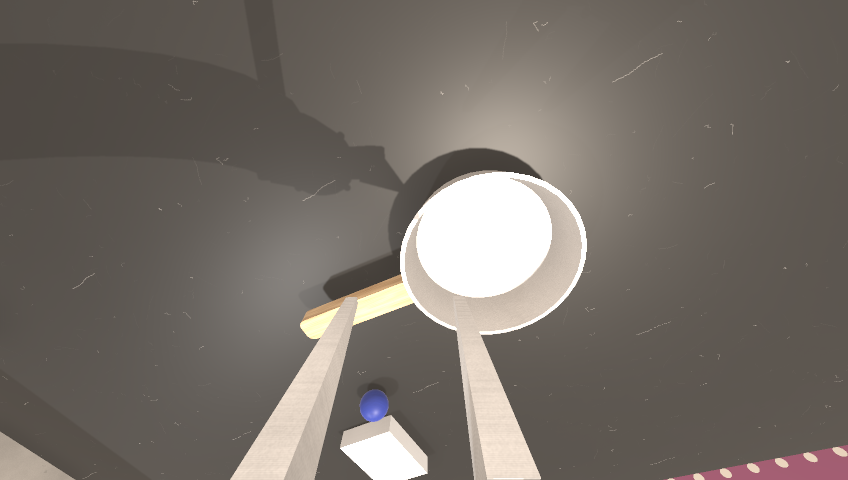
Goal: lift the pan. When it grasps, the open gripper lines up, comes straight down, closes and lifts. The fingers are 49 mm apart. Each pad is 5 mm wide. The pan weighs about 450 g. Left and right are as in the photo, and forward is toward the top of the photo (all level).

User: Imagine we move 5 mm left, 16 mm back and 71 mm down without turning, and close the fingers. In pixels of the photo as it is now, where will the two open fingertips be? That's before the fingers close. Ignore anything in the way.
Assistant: [371, 258] and [437, 258]

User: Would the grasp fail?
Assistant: Yes.

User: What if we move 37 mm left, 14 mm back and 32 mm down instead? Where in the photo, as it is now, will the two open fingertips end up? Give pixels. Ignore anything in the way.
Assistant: [310, 288] and [388, 287]

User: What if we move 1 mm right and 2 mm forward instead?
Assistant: [359, 296] and [456, 295]

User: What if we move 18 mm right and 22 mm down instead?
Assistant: [396, 276] and [481, 275]

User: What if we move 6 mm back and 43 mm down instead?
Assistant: [370, 267] and [446, 266]

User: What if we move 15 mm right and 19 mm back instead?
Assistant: [388, 328] and [479, 327]

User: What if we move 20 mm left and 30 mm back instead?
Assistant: [326, 344] and [415, 343]

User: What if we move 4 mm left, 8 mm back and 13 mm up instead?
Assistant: [346, 329] and [447, 329]

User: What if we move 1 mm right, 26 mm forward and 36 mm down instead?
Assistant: [366, 225] and [450, 224]
